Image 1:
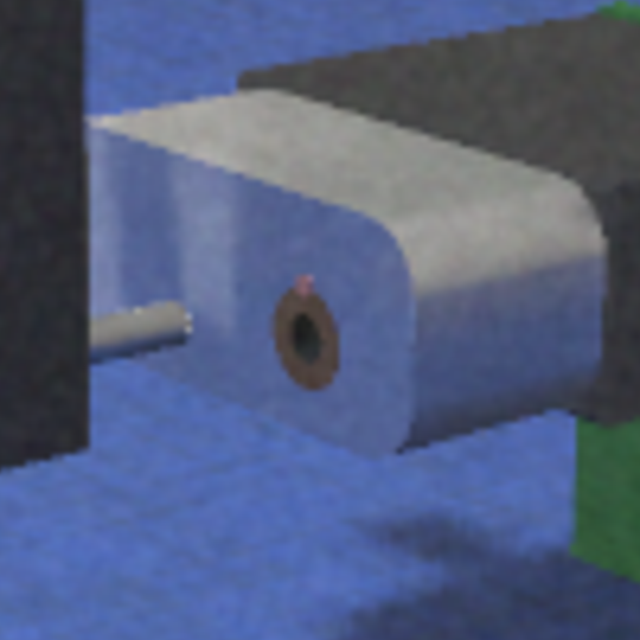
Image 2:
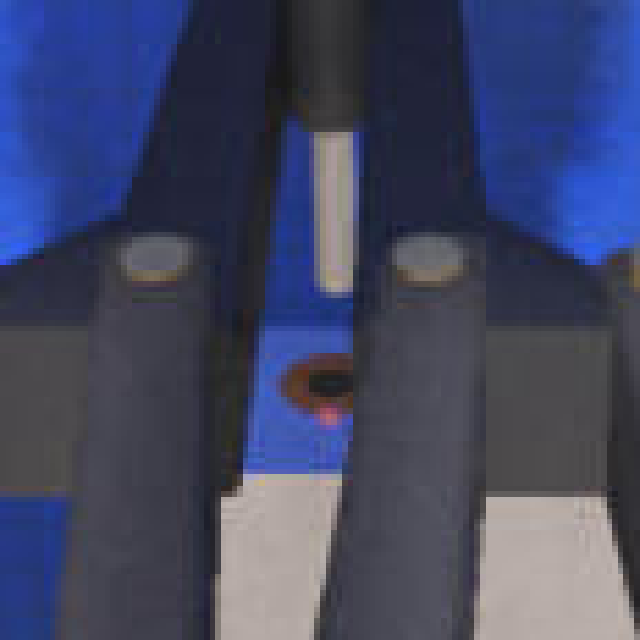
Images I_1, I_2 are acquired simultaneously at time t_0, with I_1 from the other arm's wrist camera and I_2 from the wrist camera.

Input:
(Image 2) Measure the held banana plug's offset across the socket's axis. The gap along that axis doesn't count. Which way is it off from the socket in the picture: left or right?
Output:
Right
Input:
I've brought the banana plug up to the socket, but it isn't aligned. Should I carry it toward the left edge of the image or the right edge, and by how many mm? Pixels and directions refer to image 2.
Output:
The left edge, 1 mm
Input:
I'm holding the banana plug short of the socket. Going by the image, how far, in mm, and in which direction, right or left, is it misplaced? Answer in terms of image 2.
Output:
1 mm, right
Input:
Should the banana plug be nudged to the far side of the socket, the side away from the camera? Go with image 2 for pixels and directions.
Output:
Yes
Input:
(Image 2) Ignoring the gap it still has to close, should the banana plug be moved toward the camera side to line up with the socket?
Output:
No
